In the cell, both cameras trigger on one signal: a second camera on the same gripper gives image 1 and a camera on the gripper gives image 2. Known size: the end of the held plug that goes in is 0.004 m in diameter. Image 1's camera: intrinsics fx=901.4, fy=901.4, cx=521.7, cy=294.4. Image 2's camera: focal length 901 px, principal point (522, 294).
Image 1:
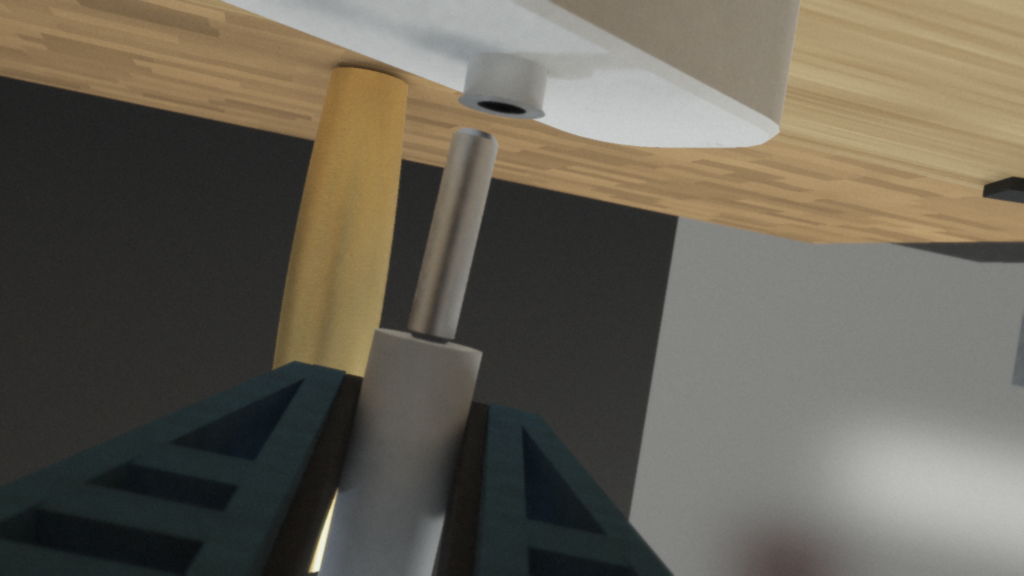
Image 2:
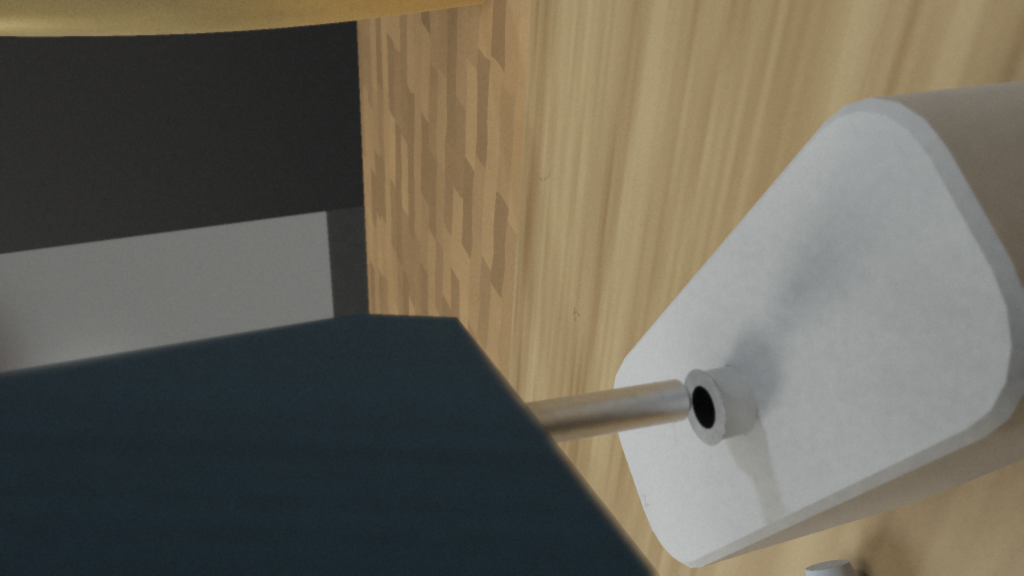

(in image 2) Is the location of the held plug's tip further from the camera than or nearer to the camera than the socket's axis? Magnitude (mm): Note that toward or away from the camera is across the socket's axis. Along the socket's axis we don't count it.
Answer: 1.3 mm nearer
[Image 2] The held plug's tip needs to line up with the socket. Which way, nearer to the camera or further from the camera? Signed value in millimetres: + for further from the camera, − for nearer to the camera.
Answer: 1.3
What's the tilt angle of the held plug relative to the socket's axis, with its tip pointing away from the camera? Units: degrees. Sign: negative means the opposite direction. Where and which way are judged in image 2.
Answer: 2
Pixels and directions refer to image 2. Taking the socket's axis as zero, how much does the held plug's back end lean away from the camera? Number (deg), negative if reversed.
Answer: -2
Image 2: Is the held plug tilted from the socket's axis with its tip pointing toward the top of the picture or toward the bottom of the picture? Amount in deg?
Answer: 3 deg down
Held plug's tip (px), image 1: (477, 132)
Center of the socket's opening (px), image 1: (501, 107)
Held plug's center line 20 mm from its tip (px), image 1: (423, 363)
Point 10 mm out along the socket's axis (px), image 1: (482, 223)
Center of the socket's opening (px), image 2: (703, 407)
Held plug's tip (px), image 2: (683, 399)
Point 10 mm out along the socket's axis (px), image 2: (610, 429)
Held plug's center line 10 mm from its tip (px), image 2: (588, 415)
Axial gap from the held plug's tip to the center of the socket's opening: 2.6 mm
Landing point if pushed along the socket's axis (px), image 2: (707, 393)
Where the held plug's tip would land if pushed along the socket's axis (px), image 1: (482, 102)
